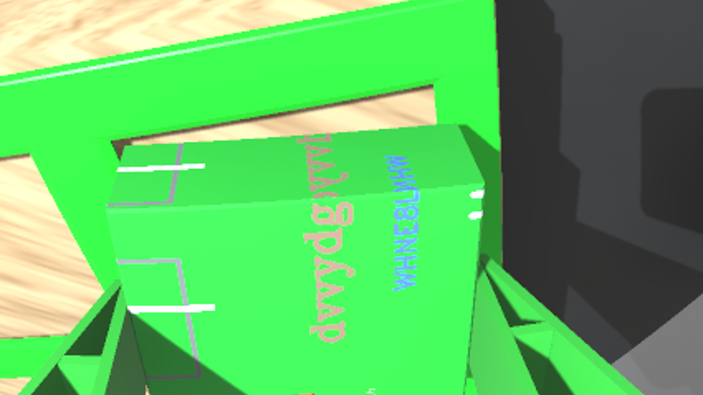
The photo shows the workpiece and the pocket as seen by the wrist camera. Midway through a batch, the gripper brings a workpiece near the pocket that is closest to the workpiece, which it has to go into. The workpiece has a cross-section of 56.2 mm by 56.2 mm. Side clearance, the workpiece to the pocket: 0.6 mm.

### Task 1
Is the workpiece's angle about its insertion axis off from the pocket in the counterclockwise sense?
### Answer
No.
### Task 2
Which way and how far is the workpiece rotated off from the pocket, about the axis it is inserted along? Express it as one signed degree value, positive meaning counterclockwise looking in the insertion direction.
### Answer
-8°
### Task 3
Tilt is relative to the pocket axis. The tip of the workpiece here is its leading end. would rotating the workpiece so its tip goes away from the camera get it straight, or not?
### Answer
no
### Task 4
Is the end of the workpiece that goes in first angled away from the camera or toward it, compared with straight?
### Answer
away
